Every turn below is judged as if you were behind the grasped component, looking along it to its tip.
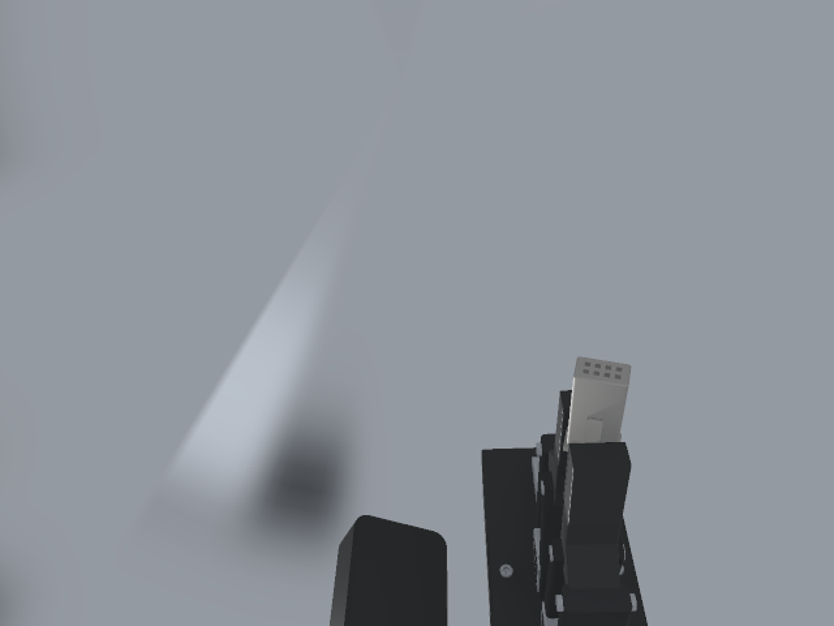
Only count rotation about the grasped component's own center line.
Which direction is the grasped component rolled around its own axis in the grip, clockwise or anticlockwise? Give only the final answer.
anticlockwise
